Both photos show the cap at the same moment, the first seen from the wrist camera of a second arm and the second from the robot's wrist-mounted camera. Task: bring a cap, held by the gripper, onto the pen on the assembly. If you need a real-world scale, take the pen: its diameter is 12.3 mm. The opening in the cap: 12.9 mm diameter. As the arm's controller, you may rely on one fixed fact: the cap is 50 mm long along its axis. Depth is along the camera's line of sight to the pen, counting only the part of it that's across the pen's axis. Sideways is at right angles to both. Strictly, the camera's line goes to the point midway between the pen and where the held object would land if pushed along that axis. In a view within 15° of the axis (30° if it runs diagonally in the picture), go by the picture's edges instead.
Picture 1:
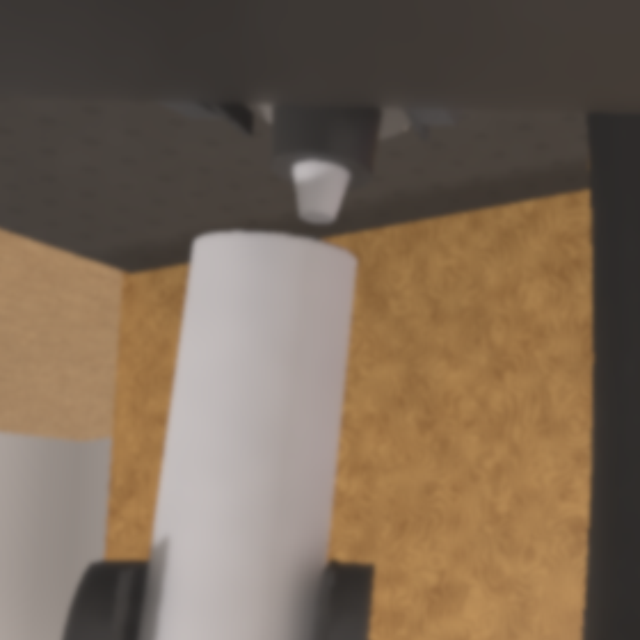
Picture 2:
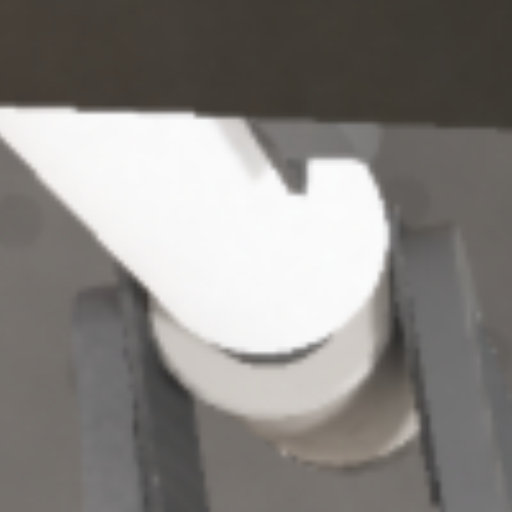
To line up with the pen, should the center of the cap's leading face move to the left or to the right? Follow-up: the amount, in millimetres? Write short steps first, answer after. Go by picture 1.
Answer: Leading end at (277, 251), pen at (317, 217)
Gap along the axis ≈ 4.4 mm
Pushed straight on, it lands at (282, 214)
Its miss has a component of 34.9 px to the left
Scale that way ≈ 9.51 px/mm
Offset = 34.9 / 9.51 = 3.7 mm
Final answer: Right, 3.7 mm
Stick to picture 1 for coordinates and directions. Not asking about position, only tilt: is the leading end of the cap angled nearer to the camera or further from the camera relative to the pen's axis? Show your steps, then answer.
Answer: If it were straight, the cap would be seen about 73° from end-on
It's seen about 76° from end-on
Its tail end leans 76 - 73 = 3° further from the camera, so its leading end points nearer to the camera
Final answer: Nearer
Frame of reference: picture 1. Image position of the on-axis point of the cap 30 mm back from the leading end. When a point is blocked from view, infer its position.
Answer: (244, 531)
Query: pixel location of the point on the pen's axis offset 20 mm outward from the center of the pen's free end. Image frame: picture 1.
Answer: (298, 393)
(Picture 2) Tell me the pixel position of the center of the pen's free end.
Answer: (228, 250)
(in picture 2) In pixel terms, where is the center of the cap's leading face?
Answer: (266, 238)
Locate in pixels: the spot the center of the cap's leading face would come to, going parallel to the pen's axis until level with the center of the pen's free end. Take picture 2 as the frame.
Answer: (279, 252)
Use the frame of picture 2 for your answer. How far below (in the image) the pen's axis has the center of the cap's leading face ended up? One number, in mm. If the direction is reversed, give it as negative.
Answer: +0.1
